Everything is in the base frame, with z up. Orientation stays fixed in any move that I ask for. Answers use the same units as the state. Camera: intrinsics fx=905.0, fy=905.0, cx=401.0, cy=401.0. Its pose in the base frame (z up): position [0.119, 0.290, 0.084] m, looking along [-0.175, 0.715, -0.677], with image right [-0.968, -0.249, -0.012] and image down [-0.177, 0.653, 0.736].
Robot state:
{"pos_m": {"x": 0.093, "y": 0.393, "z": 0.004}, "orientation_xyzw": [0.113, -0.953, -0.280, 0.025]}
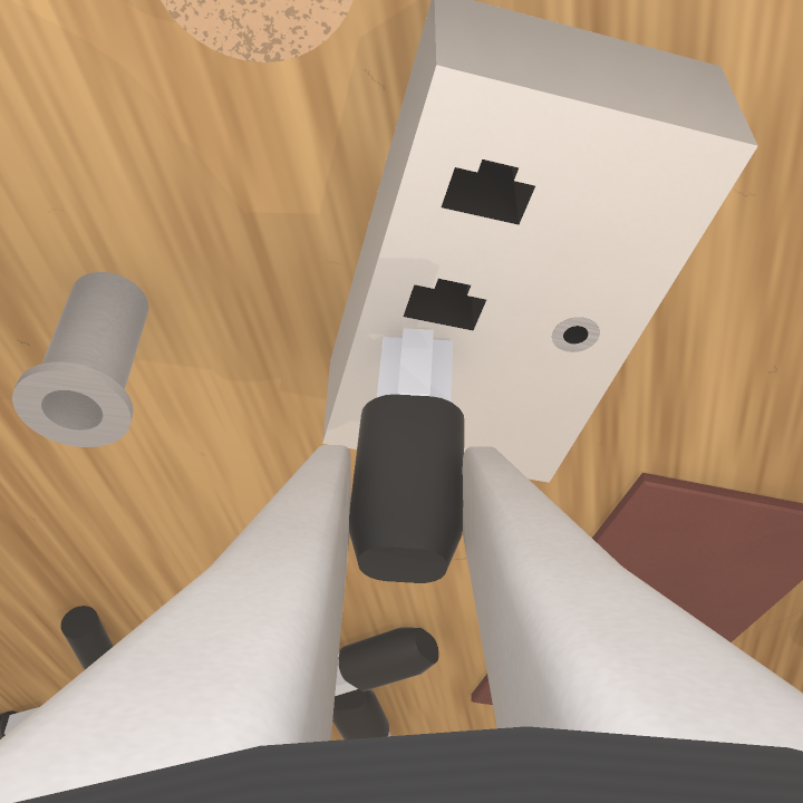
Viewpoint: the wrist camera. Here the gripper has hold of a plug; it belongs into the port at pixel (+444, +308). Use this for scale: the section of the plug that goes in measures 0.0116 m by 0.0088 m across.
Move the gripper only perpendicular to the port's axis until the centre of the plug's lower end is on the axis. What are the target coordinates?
{"x": 0.091, "y": 0.383, "z": 0.004}
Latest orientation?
[0.113, -0.953, -0.280, 0.025]
